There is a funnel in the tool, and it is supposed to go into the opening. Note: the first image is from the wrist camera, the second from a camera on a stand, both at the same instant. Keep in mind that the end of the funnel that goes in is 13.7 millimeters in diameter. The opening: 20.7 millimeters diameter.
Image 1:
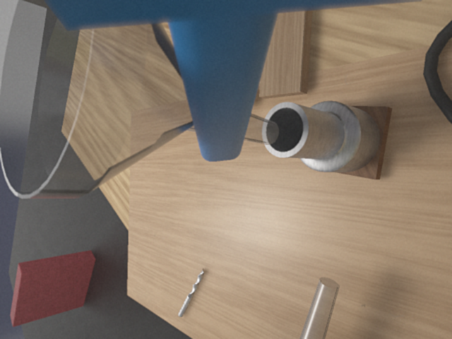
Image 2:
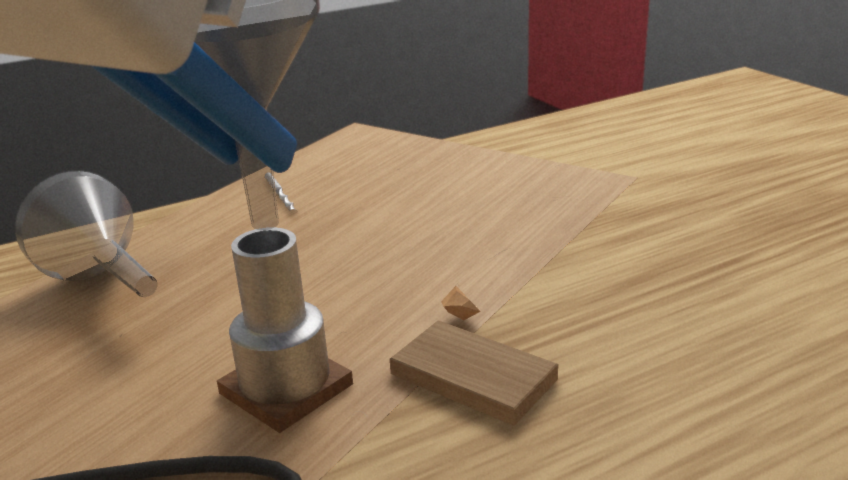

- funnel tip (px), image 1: (268, 132)
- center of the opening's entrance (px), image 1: (283, 129)
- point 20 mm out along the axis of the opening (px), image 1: (255, 125)
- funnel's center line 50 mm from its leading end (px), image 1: (185, 109)
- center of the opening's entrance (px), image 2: (263, 241)
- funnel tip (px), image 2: (265, 223)
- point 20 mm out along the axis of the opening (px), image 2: (256, 196)
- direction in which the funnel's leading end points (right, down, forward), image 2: [0.03, 0.84, 0.54]
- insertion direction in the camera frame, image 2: [0.05, 0.89, 0.46]
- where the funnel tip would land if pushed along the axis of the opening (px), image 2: (267, 237)
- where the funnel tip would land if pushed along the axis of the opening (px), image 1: (276, 134)

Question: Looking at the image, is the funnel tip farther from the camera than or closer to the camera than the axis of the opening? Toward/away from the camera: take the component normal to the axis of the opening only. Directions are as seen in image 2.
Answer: farther

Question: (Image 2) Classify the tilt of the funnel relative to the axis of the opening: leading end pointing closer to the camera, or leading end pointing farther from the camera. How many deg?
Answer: farther, 5°

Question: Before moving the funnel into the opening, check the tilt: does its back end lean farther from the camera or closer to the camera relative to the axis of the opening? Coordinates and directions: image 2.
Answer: closer

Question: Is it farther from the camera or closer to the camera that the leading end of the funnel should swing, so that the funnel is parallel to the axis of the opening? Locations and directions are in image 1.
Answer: closer

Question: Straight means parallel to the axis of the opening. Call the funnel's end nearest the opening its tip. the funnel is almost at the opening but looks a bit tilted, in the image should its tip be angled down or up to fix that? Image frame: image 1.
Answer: its tip should be angled up.
